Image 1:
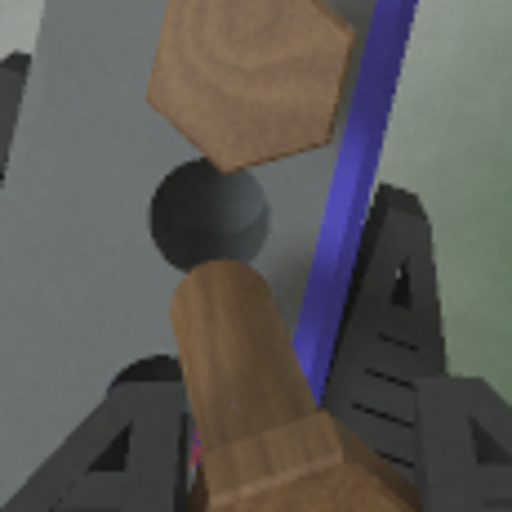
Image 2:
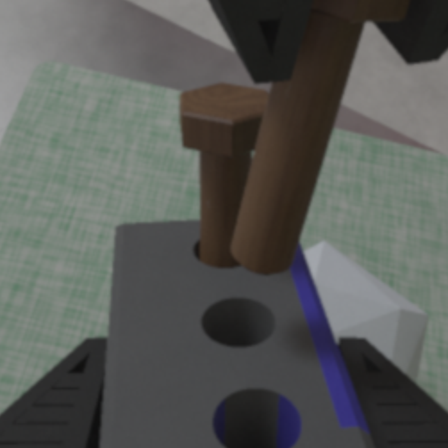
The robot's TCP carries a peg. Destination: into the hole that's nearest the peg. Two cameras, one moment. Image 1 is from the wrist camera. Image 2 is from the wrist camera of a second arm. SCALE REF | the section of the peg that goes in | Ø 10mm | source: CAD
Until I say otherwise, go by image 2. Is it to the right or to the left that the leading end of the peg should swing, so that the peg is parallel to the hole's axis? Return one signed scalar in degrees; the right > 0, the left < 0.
11
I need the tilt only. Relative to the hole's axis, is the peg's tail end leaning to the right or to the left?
Right
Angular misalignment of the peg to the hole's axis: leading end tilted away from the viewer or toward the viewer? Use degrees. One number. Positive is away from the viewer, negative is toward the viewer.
1
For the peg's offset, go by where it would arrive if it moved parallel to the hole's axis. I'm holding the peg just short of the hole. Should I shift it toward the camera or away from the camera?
I should shift it away from the camera.
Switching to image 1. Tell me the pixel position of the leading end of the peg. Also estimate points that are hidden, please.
(220, 304)
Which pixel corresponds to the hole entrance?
(209, 218)
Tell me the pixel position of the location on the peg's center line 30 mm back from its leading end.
(267, 448)
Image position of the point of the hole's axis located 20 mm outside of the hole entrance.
(199, 271)
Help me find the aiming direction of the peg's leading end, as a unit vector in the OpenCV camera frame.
[-0.17, -0.14, 0.97]
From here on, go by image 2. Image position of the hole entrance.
(238, 321)
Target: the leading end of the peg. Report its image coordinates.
(260, 260)
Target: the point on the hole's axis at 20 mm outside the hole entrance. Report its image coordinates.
(240, 222)
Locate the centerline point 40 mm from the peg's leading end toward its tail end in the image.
(326, 20)
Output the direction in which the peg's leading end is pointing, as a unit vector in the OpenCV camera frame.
[-0.20, 0.87, 0.45]
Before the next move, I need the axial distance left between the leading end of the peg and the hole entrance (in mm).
15.4 mm
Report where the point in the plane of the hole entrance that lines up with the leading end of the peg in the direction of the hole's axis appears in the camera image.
(257, 336)
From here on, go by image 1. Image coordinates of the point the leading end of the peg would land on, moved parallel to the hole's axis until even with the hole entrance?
(225, 260)
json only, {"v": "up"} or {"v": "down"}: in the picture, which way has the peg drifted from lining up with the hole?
{"v": "down"}
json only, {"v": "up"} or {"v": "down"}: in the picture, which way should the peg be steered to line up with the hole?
{"v": "up"}
